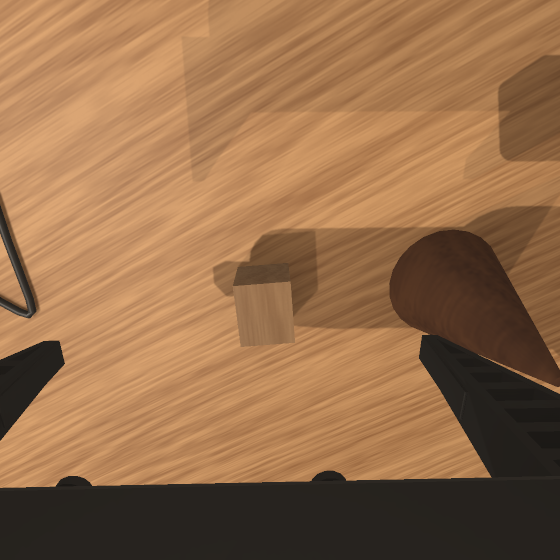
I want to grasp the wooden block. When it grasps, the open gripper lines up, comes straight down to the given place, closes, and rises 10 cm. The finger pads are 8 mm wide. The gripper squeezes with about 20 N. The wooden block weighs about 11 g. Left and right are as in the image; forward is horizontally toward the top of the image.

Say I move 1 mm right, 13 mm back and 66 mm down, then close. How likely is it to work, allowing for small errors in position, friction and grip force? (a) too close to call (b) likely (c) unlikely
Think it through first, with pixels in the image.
Open fingertips: (142, 302) and (369, 299)
Their height above the table: 8 mm
Way in: clear.
The fingers overlap it by 18 mm from their tips.
Width at the pads: 24 mm
Once gripped, the pads press on it head-on.
Weight: about 11 g
Center of mass: (265, 303), 1 mm horizontally from the middle of where it's gripped
The pads can hold that.
Answer: b
